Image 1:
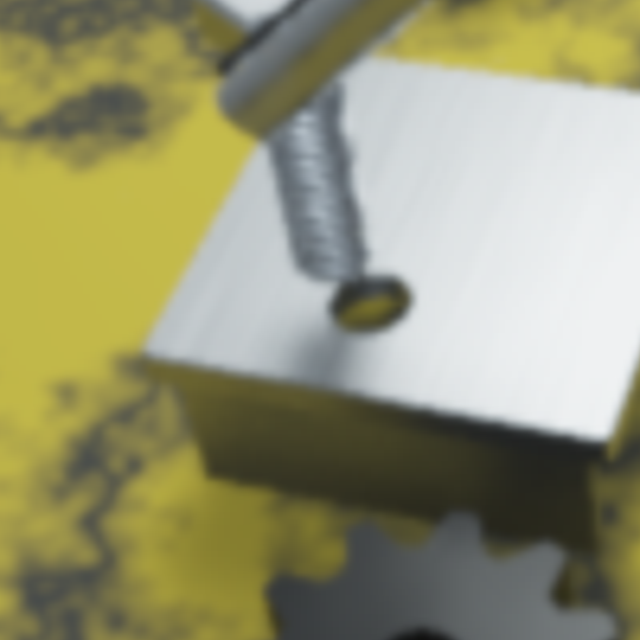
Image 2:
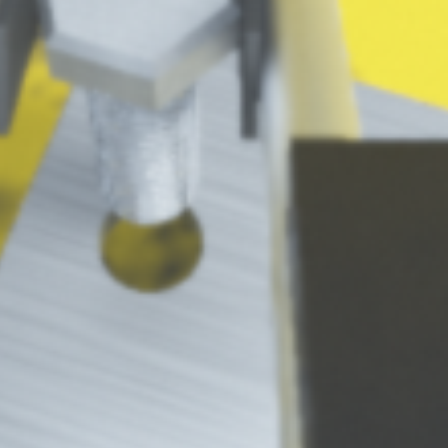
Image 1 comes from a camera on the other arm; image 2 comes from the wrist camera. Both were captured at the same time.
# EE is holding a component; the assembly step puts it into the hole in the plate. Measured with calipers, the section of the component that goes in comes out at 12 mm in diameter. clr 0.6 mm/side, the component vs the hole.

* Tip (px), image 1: (333, 256)
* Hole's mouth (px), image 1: (371, 302)
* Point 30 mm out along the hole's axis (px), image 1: (342, 150)
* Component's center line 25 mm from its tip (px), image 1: (306, 124)
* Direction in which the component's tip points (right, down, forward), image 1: [0.08, 0.68, 0.73]
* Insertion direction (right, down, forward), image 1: [0.08, 0.68, 0.73]
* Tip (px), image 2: (148, 179)
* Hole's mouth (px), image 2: (151, 242)
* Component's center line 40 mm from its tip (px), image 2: (138, 25)
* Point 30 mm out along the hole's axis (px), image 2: (144, 145)
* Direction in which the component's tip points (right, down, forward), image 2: [-0.02, 0.49, 0.87]
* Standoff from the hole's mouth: 10.2 mm
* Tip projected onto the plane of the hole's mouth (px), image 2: (150, 210)
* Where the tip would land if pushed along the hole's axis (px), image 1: (343, 305)
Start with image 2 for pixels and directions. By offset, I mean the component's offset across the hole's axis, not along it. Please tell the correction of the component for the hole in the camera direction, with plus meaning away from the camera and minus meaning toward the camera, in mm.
-4.1 mm
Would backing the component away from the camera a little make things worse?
Yes
